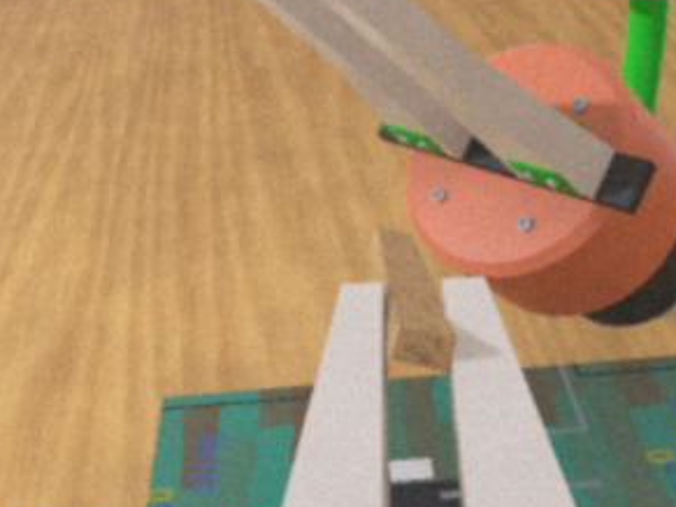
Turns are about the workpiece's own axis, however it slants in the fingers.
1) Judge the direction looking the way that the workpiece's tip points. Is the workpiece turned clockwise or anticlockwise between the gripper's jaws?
clockwise
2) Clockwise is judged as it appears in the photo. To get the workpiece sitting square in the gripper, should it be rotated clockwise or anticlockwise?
anticlockwise
